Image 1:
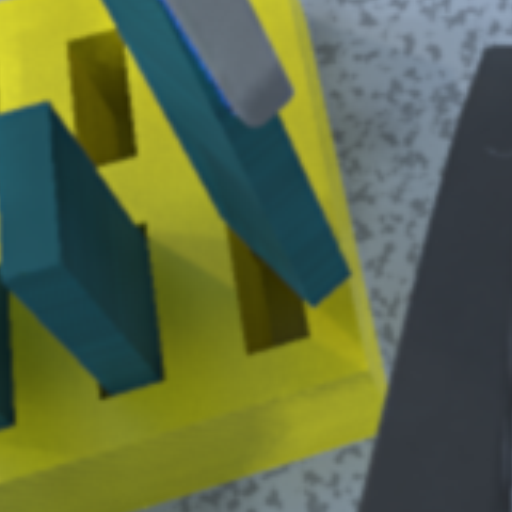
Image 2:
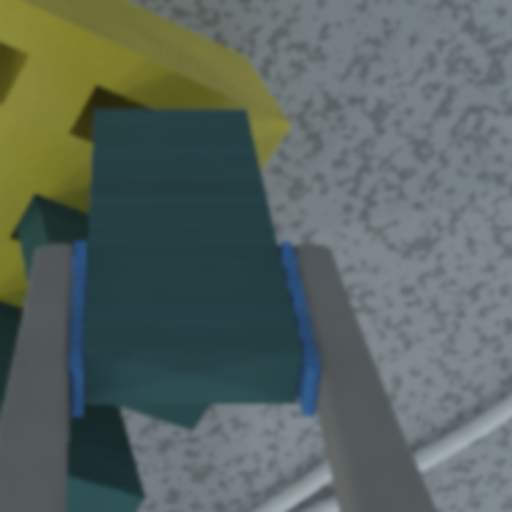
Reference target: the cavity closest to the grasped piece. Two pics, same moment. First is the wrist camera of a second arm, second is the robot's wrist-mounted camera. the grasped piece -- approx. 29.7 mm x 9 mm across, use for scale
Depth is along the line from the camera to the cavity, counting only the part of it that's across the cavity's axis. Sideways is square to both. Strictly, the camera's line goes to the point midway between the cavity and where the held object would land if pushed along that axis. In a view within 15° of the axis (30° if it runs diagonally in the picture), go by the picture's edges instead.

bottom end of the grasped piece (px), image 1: (285, 246)
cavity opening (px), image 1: (264, 265)
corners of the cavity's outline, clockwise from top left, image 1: (221, 199), (281, 182), (310, 336), (246, 356)
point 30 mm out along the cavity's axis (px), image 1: (225, 195)
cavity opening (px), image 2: (152, 139)
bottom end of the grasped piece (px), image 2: (169, 129)
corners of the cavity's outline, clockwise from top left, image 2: (96, 84), (233, 144), (204, 190), (68, 133)
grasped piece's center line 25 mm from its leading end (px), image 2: (174, 186)
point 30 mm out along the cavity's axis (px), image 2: (185, 214)
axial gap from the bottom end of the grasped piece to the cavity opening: 5 mm
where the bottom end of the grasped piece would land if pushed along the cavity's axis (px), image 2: (164, 118)
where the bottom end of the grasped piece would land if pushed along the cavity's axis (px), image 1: (291, 257)
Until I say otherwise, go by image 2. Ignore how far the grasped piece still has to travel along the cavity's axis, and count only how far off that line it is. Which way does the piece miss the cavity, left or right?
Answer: right
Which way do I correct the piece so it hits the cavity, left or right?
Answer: left
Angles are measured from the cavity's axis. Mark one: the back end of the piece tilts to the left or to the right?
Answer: left
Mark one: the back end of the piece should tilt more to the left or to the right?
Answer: right
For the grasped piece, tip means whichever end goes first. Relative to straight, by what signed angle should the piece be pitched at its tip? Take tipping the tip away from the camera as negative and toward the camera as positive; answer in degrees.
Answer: +7°
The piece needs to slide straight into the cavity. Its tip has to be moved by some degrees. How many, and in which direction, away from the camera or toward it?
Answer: 7 degrees, toward the camera.
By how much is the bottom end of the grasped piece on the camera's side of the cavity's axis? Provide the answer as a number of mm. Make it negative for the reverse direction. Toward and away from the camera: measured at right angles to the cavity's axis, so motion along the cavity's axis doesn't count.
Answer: 3
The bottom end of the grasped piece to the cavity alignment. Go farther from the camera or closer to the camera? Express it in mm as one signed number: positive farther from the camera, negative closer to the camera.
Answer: 3
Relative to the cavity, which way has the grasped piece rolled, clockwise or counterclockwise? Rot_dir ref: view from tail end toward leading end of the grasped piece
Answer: counterclockwise
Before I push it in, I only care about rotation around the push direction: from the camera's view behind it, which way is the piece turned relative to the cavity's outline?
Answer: Counterclockwise
